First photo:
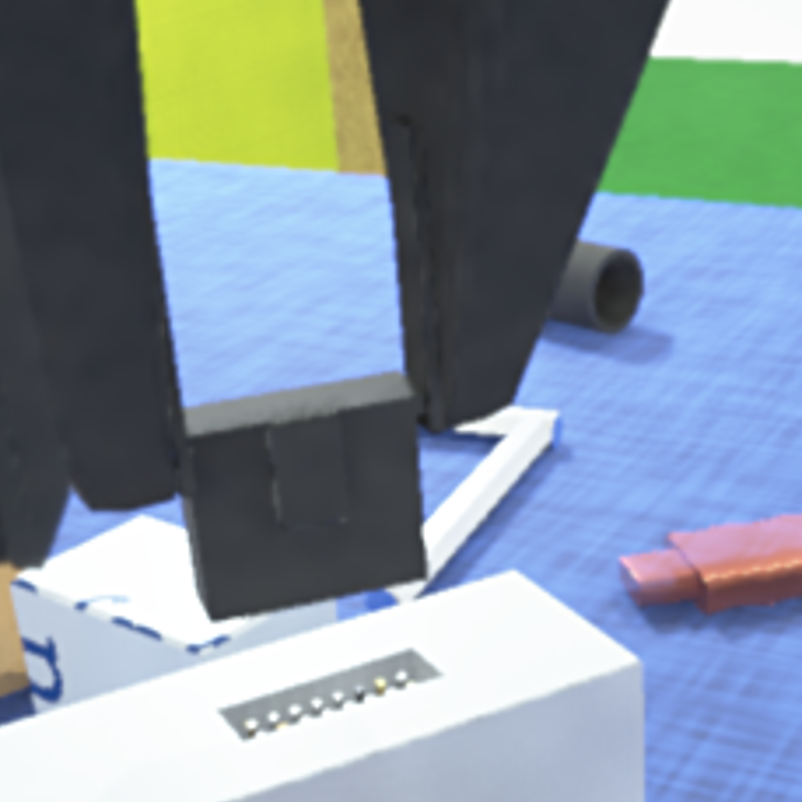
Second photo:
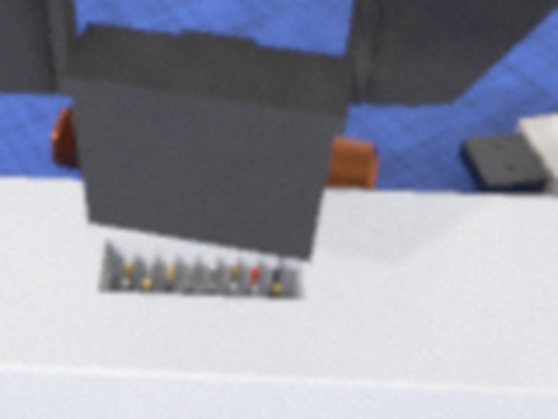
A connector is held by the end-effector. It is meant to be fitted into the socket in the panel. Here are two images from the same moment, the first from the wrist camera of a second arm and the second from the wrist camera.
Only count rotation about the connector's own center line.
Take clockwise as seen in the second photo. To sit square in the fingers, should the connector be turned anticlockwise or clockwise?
anticlockwise
